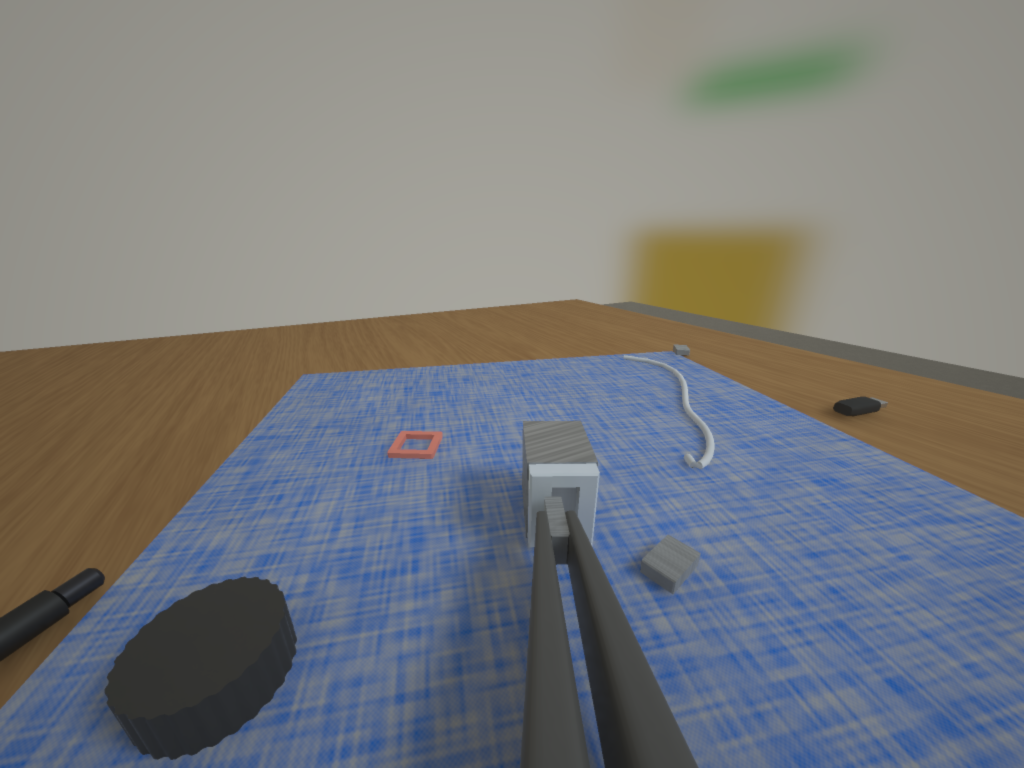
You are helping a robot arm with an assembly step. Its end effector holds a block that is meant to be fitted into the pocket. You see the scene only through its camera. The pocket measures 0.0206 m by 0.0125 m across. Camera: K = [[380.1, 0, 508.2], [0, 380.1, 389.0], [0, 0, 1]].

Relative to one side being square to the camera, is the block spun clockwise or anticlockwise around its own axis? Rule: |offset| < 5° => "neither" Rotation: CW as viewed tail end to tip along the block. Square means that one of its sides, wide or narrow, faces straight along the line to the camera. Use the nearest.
Clockwise
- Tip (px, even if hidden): (551,509)
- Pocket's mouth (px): (564,506)
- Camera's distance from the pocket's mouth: 18.2 cm
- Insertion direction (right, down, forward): [-0.01, -0.37, 0.93]
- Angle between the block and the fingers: 0°
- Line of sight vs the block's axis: 40°
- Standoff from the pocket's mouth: 2 mm
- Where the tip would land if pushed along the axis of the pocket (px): (551,507)
